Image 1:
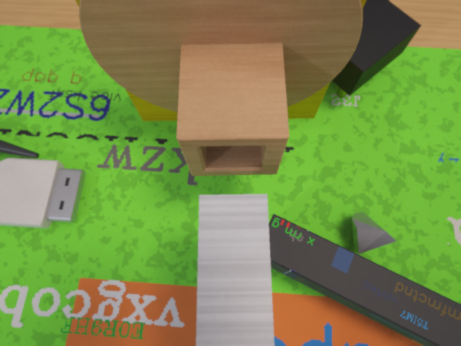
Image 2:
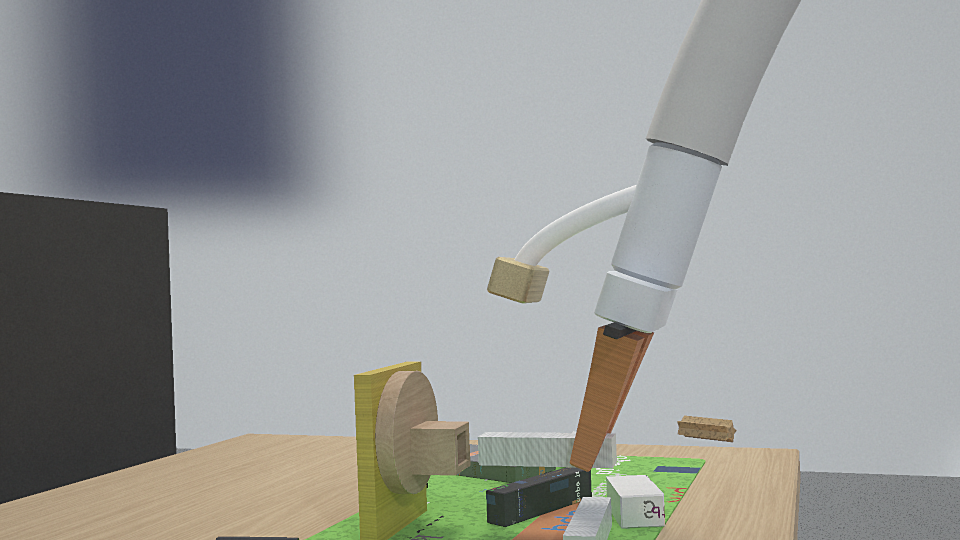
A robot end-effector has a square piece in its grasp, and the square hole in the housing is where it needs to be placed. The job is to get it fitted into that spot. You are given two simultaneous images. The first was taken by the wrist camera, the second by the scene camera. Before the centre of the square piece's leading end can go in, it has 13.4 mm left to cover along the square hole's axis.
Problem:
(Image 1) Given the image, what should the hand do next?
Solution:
It's lined up and straight, so push it straight in.
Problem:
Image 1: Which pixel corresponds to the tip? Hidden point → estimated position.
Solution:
[233, 203]
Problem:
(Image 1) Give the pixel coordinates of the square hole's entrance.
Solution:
[233, 159]
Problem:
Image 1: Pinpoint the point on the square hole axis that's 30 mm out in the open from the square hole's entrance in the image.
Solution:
[235, 262]
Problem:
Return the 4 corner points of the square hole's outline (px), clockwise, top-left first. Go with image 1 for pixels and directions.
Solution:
[199, 147], [266, 146], [262, 169], [205, 170]
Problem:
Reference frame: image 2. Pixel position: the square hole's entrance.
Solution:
[462, 447]
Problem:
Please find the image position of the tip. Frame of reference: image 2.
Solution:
[482, 448]
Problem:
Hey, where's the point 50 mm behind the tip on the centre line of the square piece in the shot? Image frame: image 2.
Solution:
[559, 449]
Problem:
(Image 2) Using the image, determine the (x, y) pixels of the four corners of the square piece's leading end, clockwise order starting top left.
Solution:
[477, 436], [486, 431], [487, 459], [478, 465]
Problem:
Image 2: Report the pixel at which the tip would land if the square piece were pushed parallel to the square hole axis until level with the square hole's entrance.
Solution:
[462, 447]
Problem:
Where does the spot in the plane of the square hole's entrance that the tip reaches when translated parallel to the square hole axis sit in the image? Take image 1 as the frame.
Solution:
[233, 159]
